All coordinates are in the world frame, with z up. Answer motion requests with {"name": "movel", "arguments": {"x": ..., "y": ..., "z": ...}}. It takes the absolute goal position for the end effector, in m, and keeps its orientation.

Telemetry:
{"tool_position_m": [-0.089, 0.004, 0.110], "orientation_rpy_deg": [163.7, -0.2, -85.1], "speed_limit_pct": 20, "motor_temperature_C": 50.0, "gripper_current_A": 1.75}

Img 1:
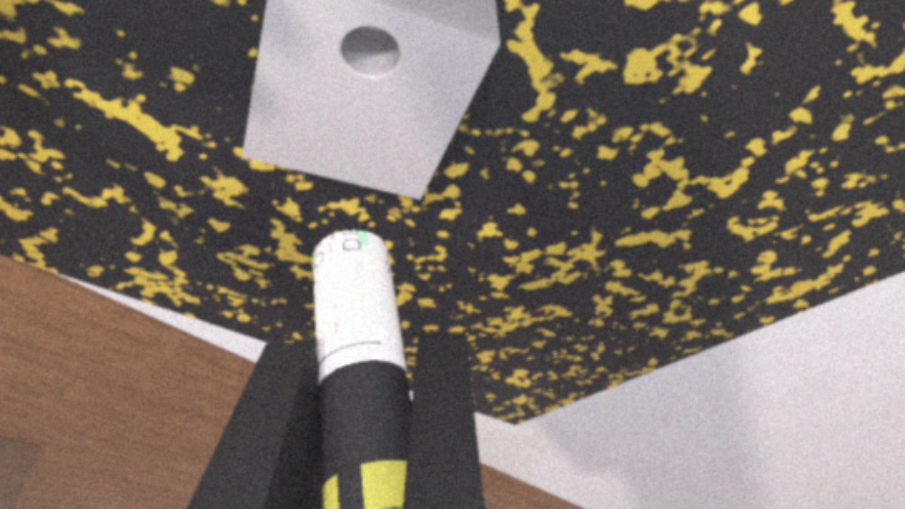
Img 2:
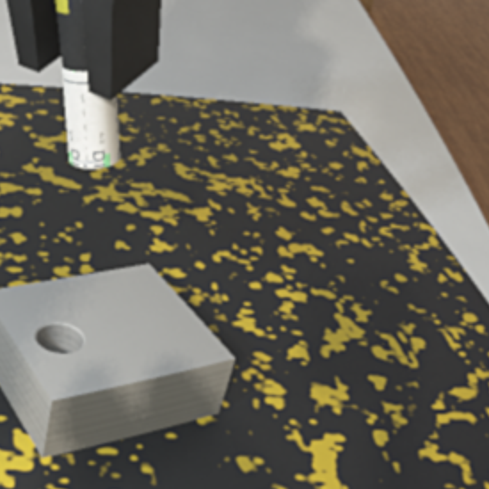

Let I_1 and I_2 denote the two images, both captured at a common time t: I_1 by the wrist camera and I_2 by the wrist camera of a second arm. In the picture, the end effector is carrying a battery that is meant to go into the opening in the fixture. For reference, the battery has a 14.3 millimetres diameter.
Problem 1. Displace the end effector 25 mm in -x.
{"name": "movel", "arguments": {"x": -0.114, "y": 0.004, "z": 0.110}}
